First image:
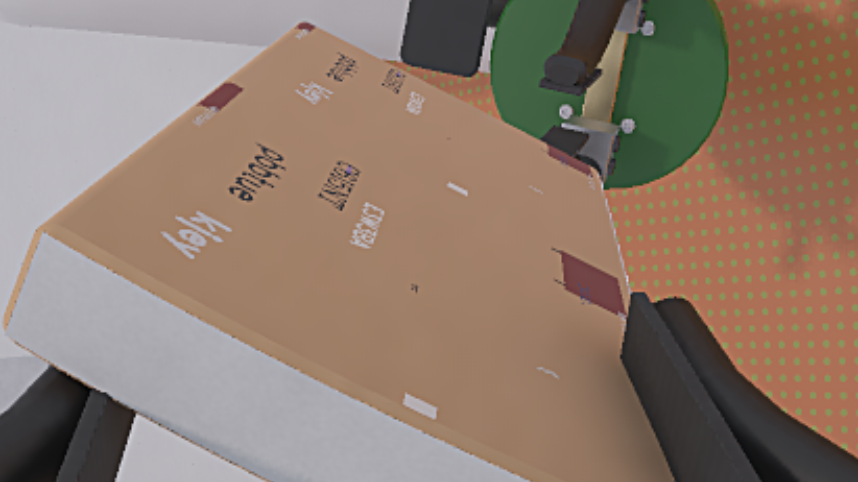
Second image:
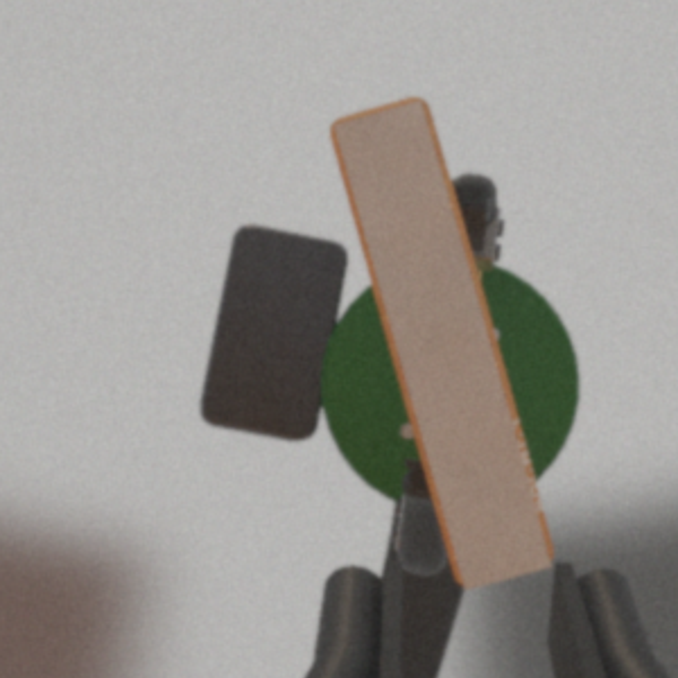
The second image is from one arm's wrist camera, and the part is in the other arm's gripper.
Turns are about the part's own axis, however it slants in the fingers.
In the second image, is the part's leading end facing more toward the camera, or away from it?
toward

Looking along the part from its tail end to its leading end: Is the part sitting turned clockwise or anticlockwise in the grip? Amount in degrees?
24° clockwise
